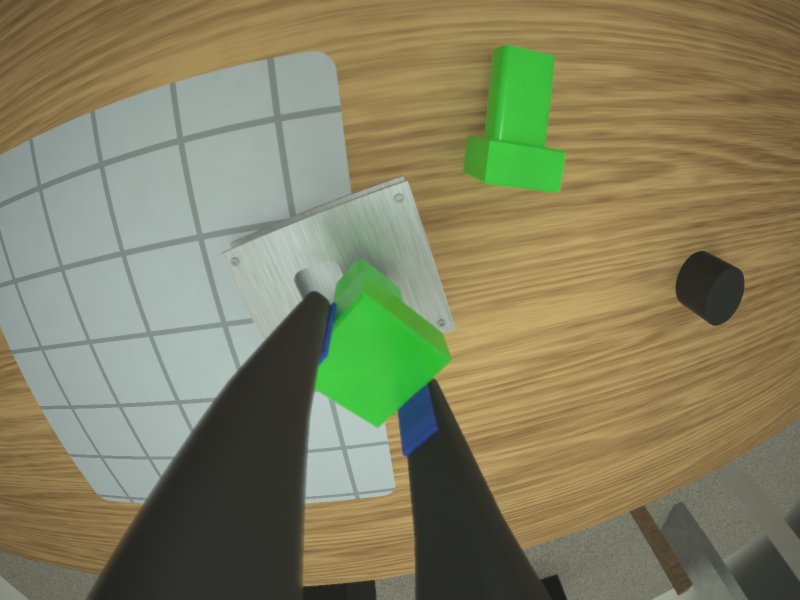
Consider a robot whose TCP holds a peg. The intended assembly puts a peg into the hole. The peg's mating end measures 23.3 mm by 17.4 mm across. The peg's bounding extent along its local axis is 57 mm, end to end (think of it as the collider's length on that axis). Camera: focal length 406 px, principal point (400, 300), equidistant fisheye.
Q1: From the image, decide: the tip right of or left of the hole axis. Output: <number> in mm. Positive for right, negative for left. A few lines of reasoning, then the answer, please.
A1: Tip at (368, 289), hole at (324, 292)
Gap along the axis ≈ 10.2 mm
Pushed straight in, it lands at (367, 280)
Its miss has a component of 42.2 px right
Scale that way ≈ 2.34 px/mm
Offset = 42.2 / 2.34 = 18.0 mm
Answer: 18.0
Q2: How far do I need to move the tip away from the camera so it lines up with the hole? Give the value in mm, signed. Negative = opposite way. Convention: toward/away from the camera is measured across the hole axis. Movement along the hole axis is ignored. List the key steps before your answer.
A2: Tip at (368, 289), hole at (324, 292)
Gap along the axis ≈ 10.2 mm
Pushed straight in, it lands at (367, 280)
Its miss has a component of 14.3 px closer to the camera
Scale that way ≈ 2.17 px/mm
Offset = 14.3 / 2.17 = 6.6 mm
Answer: 6.6
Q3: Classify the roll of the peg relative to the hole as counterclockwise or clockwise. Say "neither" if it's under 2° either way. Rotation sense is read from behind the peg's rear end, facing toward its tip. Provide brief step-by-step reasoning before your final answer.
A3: Across its tip, its midline runs from (345, 272) to (390, 306)
Matched to the hole, that would run from (358, 264) to (378, 314)
So it's rolled about 29° counterclockwise
Answer: counterclockwise
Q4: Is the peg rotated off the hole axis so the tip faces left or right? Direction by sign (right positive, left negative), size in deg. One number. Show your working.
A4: Tip at (368, 289)
50 mm back along its center line: (370, 356)
If it were straight, that would be at (374, 356)
The difference has a component of 3.9 px left
At about 3.42 px/mm, that's 3.9 / 3.42 = 1.1 mm
Its rear end leans asin(1.1 / 50) = 1° that way, so its tip points right
Answer: 1
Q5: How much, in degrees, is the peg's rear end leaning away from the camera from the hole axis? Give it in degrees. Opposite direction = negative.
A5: 0
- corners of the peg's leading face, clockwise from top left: (359, 256), (404, 291), (376, 321), (332, 288)
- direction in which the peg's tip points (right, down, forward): [-0.08, -0.41, 0.91]
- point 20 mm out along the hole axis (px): (321, 313)
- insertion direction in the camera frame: [-0.10, -0.41, 0.91]
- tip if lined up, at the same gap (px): (323, 302)
